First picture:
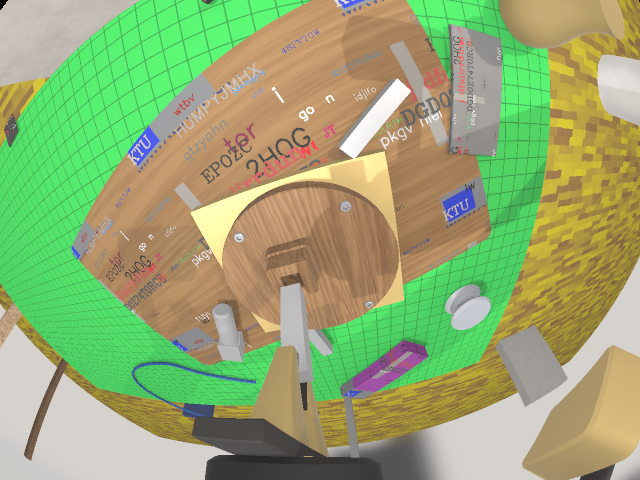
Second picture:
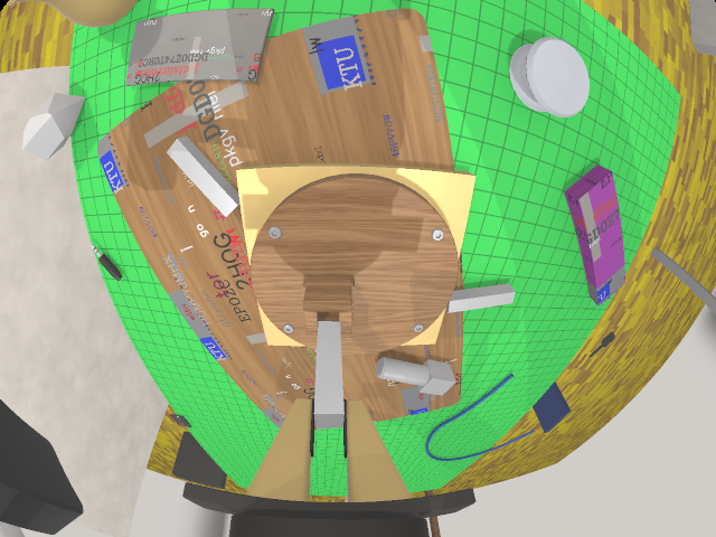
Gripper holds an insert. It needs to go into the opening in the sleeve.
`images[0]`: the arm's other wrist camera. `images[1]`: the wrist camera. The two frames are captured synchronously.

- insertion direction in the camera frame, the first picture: [-0.06, -0.56, 0.83]
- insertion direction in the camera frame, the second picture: [-0.06, -0.55, 0.83]
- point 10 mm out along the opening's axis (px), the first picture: x=292, y=293
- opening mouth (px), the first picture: x=292, y=282
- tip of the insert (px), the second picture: x=329, y=329
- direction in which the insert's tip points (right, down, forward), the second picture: [-0.08, -0.51, 0.86]
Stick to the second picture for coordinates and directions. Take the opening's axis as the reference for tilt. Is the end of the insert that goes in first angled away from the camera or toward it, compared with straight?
away
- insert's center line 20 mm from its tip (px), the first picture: x=294, y=317
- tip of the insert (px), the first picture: x=293, y=291
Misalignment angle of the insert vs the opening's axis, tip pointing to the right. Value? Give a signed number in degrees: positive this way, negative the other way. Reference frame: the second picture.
-1
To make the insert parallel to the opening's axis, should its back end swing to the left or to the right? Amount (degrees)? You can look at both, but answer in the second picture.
1° left
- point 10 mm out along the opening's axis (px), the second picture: x=327, y=332
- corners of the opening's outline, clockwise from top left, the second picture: x=316, y=311, x=338, y=312, x=338, y=327, x=318, y=327
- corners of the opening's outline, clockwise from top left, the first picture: x=280, y=277, x=298, y=272, x=305, y=286, x=287, y=291
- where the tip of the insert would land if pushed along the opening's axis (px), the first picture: x=293, y=283
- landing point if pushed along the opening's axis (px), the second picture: x=329, y=320
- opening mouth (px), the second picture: x=328, y=320
